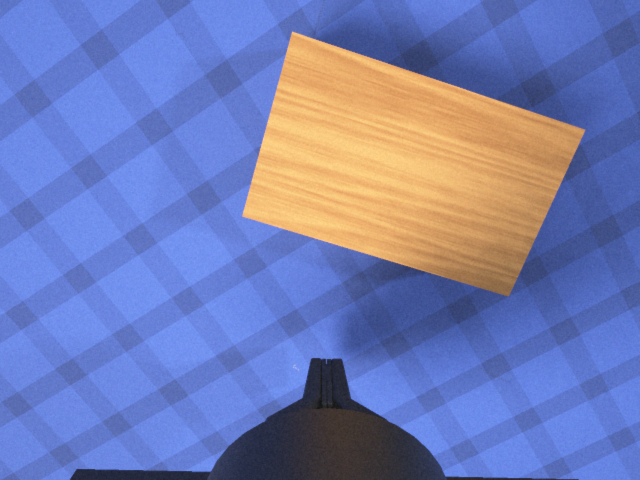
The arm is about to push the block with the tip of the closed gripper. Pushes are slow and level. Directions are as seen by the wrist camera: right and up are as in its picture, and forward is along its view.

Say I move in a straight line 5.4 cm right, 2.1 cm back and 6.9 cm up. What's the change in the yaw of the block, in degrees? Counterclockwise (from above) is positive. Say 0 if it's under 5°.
41
